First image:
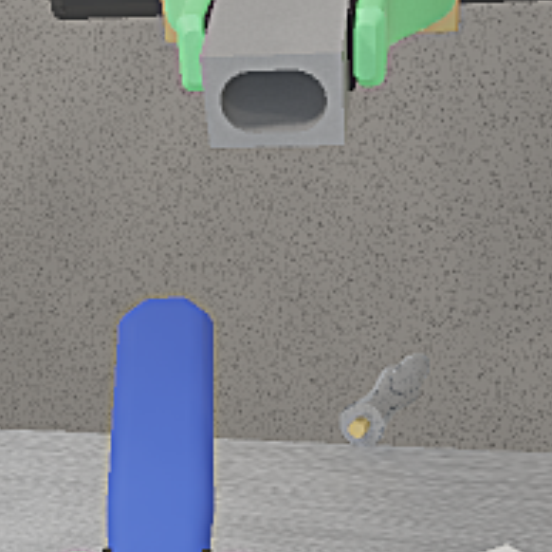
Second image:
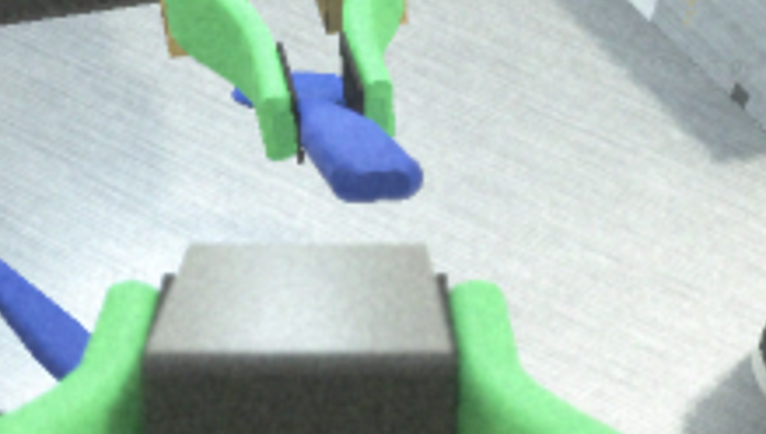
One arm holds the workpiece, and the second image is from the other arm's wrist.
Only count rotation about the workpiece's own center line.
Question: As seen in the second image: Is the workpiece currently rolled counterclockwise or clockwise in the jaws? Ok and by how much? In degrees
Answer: 5° clockwise
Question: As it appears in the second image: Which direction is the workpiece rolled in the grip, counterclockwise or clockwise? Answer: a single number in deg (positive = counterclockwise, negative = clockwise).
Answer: -5
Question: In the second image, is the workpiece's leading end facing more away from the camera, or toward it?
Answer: Toward
